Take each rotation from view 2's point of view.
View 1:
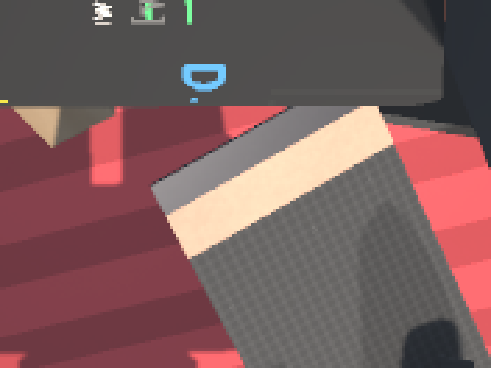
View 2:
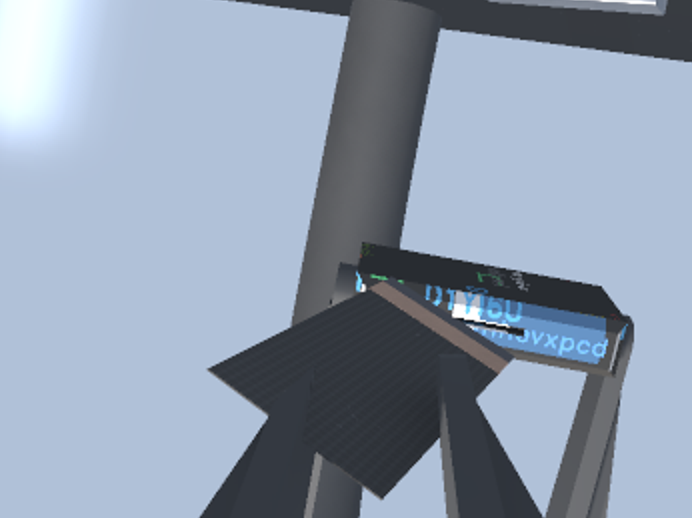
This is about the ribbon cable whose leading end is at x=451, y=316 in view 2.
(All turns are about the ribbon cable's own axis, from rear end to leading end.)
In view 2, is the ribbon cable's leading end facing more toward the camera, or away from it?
Away
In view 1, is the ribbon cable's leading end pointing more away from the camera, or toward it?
Toward
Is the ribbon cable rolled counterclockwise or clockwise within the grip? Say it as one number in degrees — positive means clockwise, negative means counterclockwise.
28.6
